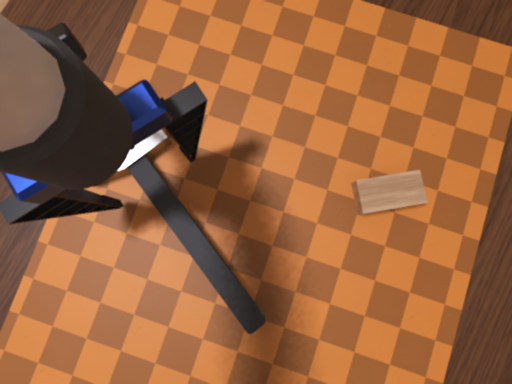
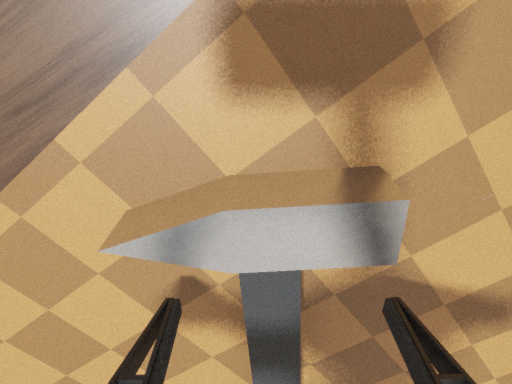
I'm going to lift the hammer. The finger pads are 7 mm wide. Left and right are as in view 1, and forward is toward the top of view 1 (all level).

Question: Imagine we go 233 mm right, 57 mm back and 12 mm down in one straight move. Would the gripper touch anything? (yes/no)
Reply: yes
